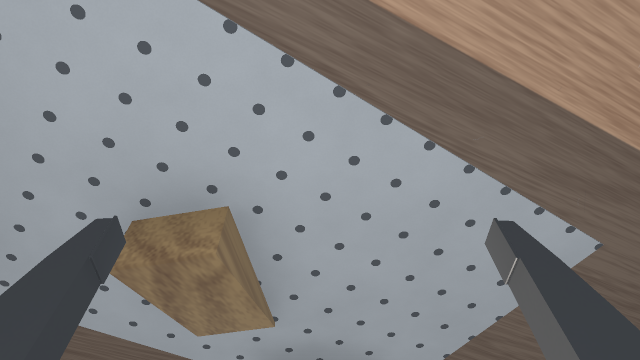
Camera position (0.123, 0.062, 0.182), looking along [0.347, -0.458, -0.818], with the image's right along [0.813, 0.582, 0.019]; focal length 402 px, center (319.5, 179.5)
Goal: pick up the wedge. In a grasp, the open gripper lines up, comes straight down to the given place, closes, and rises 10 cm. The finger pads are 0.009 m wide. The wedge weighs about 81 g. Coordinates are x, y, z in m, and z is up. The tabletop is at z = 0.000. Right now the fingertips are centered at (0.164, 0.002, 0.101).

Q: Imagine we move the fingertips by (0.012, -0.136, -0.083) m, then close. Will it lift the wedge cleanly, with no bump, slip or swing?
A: Yes.

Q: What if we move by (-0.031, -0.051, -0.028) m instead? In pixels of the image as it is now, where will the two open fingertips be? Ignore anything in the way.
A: (14, 227) and (293, 228)

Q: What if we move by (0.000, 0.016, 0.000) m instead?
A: (145, 188) and (538, 191)

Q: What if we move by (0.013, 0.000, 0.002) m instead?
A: (167, 255) and (523, 256)

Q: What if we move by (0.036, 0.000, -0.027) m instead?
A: (254, 220) and (529, 222)
